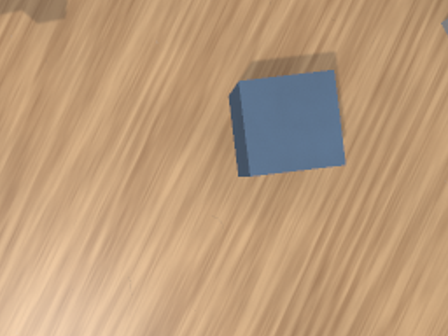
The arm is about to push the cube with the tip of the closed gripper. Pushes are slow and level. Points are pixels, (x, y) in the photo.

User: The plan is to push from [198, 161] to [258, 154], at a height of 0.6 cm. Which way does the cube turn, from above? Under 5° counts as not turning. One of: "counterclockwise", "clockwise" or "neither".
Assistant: counterclockwise
